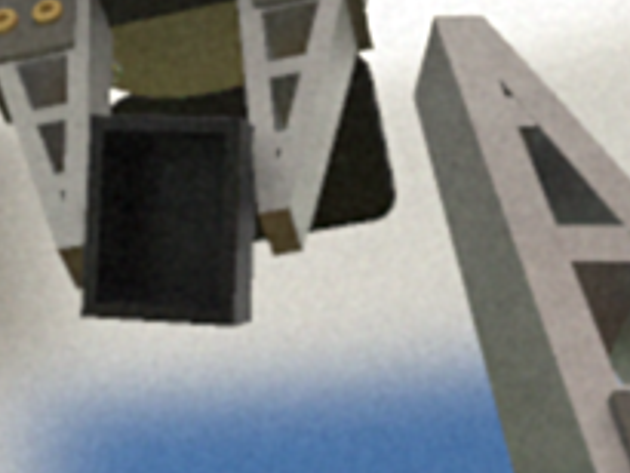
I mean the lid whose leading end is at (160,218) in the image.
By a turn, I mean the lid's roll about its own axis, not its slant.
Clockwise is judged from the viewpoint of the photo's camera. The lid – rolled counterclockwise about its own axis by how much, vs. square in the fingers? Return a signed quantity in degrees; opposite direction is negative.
-12.6
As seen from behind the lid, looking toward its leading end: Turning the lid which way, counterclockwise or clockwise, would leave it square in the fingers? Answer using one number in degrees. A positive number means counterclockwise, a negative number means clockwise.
-12.6
